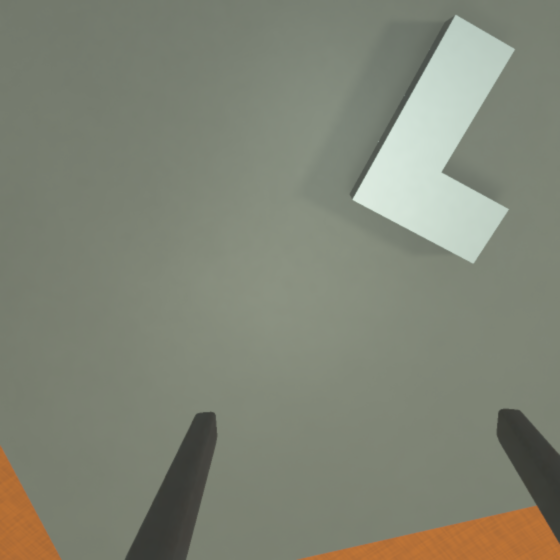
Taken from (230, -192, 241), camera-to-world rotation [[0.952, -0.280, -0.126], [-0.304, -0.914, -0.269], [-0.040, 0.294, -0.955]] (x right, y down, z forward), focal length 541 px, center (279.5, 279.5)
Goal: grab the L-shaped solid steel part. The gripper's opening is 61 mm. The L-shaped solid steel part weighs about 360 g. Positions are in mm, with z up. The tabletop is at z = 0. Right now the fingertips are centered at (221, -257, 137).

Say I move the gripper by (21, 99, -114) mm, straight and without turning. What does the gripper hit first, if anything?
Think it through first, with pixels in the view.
Path of the gripper's tip: (355, 424) to (310, 10)
Height above the table: 137 mm to 22 mm
Nothing is in the way.
Answer: Nothing

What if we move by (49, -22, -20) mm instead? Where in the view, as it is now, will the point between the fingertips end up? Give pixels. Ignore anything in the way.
(557, 407)

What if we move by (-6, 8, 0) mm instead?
(320, 400)

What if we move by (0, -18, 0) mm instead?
(376, 490)

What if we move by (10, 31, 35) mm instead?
(388, 356)
